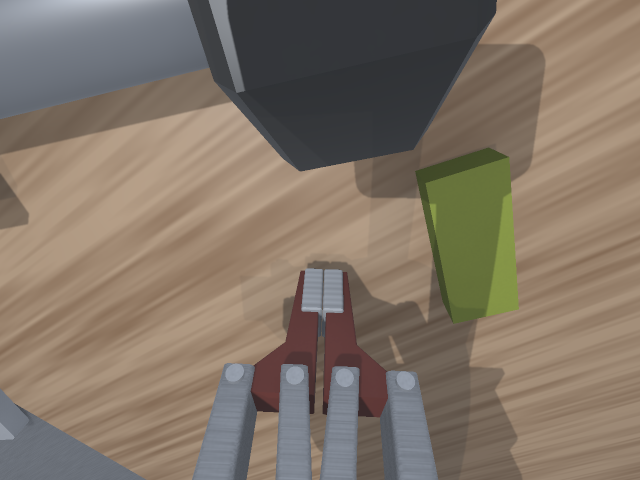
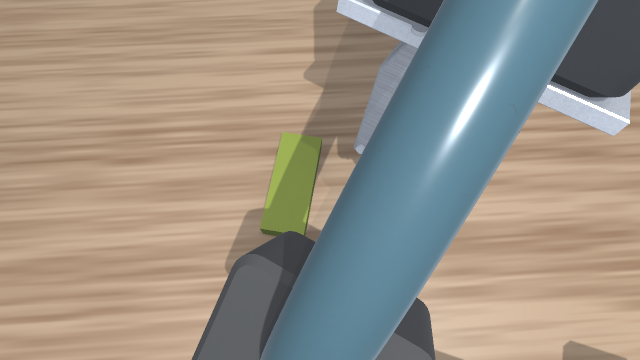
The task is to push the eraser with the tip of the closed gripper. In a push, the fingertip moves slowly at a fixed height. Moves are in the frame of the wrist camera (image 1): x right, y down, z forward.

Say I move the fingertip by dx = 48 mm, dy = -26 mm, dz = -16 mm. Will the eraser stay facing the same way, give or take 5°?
No
